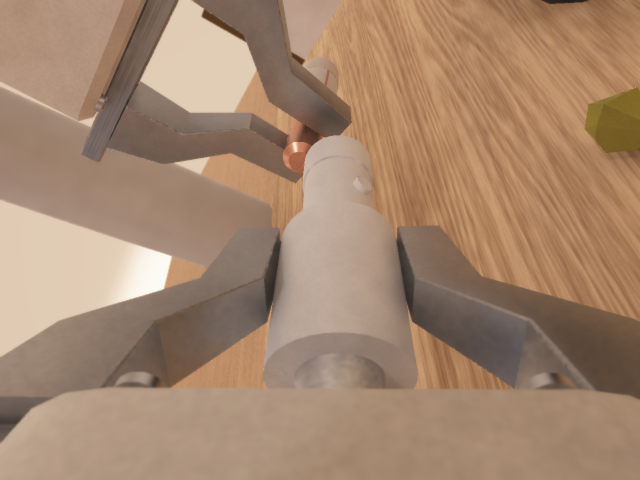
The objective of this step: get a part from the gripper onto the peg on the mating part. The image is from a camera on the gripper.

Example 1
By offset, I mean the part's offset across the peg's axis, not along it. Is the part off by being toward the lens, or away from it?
Toward the lens, 2.2 mm.
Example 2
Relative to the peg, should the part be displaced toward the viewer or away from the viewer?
Away from the viewer
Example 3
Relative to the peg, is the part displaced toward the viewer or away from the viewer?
Toward the viewer
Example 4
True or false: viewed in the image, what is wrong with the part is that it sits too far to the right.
True
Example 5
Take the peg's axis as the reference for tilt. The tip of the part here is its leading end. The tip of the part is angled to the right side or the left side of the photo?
It is angled to the left side.
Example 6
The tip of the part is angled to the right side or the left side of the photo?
It is angled to the left side.
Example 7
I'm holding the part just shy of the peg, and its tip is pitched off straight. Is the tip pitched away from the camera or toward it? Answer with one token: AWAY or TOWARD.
AWAY
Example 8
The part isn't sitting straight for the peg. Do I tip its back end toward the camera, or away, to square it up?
Away
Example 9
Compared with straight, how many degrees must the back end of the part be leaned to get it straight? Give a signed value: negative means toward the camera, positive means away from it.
+2°
